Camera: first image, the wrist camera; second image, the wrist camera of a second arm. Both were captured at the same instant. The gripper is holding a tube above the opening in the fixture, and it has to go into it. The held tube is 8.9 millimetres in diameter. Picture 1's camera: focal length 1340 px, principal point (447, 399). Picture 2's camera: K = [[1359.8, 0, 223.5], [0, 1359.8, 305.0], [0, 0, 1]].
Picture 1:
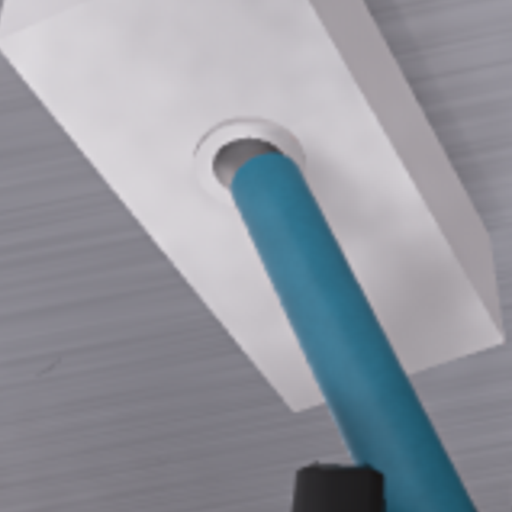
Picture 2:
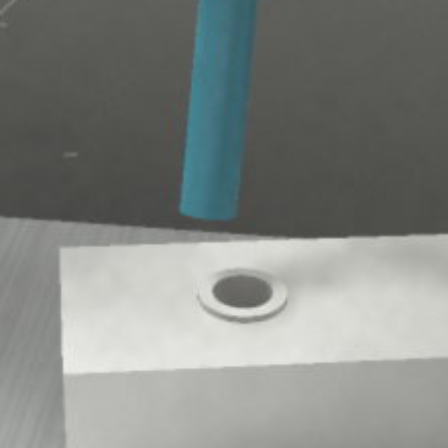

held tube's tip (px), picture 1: (266, 183)
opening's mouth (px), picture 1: (250, 167)
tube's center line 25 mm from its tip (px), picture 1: (333, 321)
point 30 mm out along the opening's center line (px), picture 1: (245, 336)
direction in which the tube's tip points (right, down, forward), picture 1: [-0.37, -0.70, 0.61]
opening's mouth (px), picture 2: (242, 291)
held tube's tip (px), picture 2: (208, 213)
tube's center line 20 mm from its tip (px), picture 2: (220, 86)
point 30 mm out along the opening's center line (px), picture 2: (250, 121)
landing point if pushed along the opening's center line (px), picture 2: (206, 275)
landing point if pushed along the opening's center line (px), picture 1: (267, 123)

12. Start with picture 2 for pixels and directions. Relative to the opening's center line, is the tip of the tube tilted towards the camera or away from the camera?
towards

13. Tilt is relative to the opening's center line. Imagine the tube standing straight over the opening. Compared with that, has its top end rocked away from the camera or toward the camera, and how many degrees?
Away from the camera, 17.2 degrees.

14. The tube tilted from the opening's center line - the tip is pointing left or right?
left

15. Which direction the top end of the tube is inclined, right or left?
It is inclined to the right.

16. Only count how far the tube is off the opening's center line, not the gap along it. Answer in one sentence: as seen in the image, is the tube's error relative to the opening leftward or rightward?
Its error is leftward.

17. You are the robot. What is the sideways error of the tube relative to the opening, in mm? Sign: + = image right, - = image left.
-5.9 mm

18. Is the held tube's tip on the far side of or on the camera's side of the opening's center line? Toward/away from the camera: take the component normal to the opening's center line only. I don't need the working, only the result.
far side

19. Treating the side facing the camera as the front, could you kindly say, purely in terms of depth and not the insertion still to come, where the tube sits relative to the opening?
Behind it

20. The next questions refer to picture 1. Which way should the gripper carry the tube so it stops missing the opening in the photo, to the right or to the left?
It should carry it to the left.
